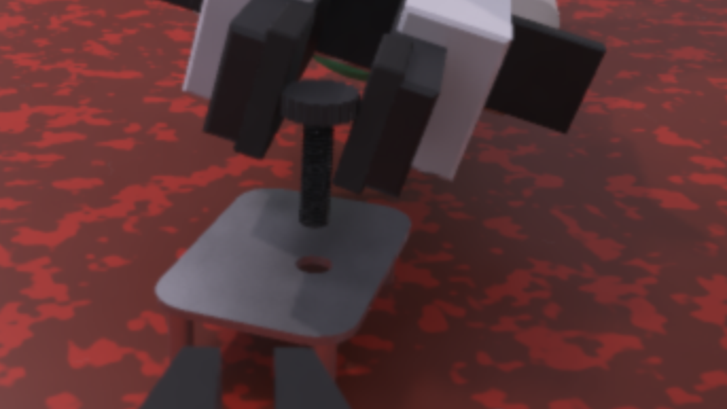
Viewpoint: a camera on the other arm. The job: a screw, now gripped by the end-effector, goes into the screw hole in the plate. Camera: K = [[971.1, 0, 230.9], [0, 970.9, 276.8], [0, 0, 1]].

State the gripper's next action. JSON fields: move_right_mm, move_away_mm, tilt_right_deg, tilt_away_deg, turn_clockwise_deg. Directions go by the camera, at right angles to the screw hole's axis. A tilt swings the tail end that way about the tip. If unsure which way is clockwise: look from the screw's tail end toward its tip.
{"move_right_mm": 0.4, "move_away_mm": 0.2, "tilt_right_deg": 0, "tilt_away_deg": 0, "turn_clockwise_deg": 0}
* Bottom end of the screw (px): (314, 222)
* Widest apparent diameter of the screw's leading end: 30 px
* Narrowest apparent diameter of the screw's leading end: 13 px
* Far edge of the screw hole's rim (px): (314, 255)
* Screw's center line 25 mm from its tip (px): (320, 97)
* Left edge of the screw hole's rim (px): (295, 263)
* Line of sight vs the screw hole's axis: 61°
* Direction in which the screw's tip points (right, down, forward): [0.00, 0.87, 0.49]
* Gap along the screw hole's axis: 9.4 mm
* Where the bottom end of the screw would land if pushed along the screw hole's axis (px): (311, 265)
